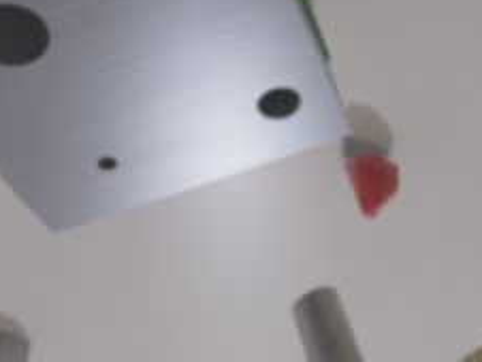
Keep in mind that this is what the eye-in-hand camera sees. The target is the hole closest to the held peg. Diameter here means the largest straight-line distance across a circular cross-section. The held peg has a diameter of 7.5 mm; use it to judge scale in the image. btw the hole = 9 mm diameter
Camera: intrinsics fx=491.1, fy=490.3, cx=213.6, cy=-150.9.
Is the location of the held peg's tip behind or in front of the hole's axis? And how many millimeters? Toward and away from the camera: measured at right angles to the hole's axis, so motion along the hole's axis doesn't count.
behind, 3.8 mm
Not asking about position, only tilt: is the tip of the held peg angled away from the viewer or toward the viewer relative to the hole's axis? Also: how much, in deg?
toward, 5.1 degrees
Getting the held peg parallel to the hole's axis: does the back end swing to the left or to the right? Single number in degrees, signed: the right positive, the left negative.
-10.1
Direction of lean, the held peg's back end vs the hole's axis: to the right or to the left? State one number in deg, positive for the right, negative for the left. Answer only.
10.1
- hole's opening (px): (279, 103)
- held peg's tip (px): (314, 300)
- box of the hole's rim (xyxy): [258, 88, 300, 118]
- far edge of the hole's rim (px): (282, 118)
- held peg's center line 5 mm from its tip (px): (329, 342)
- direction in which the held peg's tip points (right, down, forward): [-0.25, -0.42, 0.87]
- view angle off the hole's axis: 51.3 degrees
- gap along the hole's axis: 31.7 mm
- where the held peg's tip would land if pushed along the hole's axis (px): (276, 117)
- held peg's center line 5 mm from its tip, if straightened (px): (323, 343)
